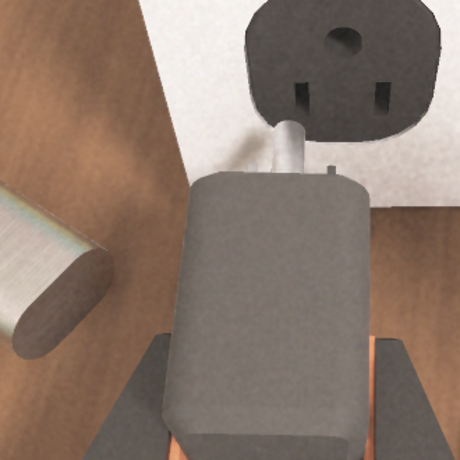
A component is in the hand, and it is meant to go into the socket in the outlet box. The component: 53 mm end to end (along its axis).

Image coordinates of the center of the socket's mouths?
x=342, y=74
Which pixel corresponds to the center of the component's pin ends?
x=291, y=154
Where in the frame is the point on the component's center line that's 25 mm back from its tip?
x=284, y=291
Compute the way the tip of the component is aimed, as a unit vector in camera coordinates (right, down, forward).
[0.02, -0.92, 0.40]
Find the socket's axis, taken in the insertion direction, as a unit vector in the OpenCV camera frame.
[-0.02, -0.92, 0.40]
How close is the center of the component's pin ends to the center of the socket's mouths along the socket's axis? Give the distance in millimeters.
7.0 mm
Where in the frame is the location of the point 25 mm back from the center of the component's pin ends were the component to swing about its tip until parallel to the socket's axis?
x=291, y=291
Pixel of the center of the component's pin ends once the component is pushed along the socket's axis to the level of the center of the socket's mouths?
x=292, y=120
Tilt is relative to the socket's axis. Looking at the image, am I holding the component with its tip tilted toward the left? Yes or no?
No
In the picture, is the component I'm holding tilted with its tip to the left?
No
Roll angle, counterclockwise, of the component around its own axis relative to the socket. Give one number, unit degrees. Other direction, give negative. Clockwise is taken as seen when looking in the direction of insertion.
0
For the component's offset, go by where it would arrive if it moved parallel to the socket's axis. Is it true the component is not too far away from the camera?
No
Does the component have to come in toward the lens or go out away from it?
in
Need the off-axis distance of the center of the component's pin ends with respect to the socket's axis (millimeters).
12.7
